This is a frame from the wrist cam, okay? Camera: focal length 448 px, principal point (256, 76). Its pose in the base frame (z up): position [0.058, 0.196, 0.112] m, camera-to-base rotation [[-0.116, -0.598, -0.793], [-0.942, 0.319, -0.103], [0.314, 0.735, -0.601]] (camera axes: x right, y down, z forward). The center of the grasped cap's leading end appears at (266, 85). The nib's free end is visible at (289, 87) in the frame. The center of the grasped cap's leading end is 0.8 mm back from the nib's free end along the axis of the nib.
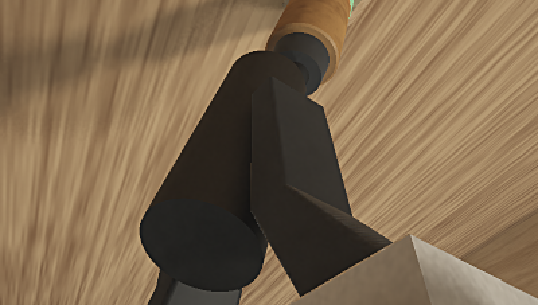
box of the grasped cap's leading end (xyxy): [228, 49, 305, 118]
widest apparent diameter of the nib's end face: 19 px
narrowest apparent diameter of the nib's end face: 16 px
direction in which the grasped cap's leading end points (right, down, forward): [0.22, -0.47, 0.86]
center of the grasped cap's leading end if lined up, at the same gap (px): (288, 89)
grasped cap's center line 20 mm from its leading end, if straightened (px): (242, 137)
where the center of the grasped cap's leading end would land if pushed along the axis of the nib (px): (267, 84)
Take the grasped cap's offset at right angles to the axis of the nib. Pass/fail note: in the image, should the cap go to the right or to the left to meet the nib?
To the right
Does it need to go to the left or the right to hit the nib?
right
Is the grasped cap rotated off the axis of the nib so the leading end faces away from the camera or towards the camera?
away
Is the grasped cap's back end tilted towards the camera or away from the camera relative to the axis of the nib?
towards
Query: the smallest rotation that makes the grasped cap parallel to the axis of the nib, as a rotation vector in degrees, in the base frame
[-3, -2, 2]
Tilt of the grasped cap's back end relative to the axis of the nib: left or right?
right
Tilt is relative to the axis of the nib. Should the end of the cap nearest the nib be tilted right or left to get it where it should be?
right
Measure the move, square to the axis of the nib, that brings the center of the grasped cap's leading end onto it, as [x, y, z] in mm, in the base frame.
[-0.1, -4.6, 2.9]
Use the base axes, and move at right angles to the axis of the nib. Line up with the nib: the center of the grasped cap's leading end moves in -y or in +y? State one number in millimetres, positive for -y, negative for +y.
+4.6
